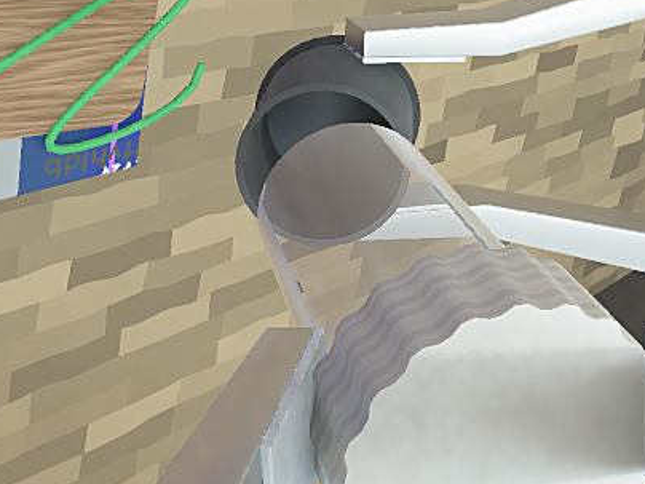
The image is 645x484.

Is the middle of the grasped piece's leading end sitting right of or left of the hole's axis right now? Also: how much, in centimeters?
right, 0.51 cm
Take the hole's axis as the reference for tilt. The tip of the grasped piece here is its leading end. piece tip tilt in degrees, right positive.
-17
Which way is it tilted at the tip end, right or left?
left
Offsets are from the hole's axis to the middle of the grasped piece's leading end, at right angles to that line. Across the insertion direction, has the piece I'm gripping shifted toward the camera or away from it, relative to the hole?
It has shifted toward the camera.
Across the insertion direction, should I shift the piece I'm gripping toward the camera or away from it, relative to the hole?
I should shift it away from the camera.
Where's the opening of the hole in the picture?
(323, 166)
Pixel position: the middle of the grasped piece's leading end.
(347, 204)
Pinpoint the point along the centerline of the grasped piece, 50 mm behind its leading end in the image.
(455, 377)
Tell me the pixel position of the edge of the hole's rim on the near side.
(341, 92)
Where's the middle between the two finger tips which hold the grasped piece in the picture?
(487, 383)
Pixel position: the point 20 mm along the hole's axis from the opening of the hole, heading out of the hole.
(311, 208)
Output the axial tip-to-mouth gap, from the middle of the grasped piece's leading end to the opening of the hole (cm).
3.14 cm
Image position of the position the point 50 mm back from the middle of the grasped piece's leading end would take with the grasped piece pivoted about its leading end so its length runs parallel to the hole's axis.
(310, 384)
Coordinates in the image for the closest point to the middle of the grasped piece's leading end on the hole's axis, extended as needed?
(303, 236)
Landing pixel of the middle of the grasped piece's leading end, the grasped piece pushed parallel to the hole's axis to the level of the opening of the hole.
(360, 139)
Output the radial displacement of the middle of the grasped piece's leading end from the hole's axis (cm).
0.81 cm
